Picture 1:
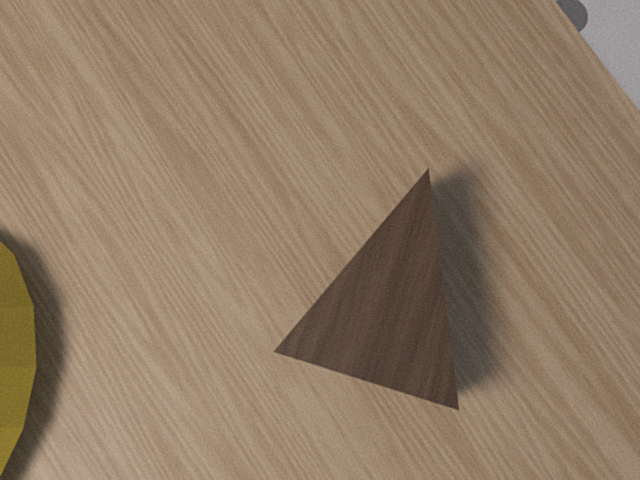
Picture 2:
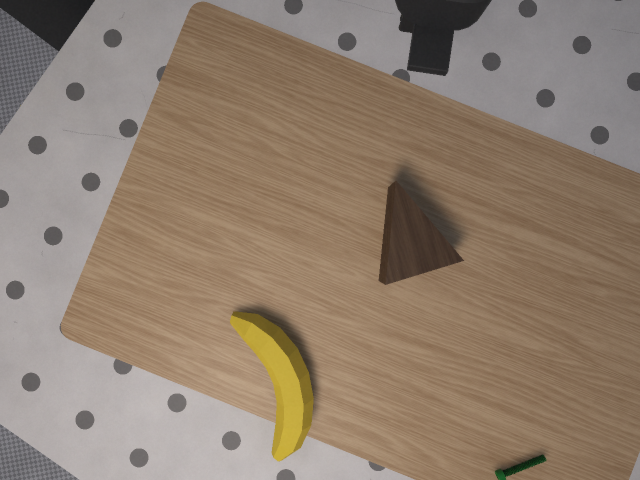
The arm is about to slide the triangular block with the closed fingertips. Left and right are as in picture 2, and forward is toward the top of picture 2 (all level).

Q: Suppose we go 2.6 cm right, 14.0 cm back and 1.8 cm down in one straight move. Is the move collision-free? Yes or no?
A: Yes
